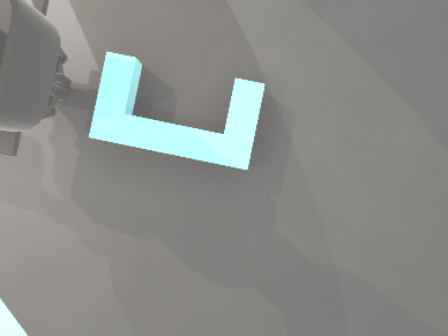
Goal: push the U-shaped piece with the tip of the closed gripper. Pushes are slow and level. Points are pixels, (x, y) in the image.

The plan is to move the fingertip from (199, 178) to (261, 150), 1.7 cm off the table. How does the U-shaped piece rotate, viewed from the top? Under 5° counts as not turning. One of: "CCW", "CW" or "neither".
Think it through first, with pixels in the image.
In the image, it goes mostly right.
The center of mass is at (176, 122).
The push's line passes below the center of mass.
Pushing right, below the center of mass, turns it counterclockwise.
Answer: CCW
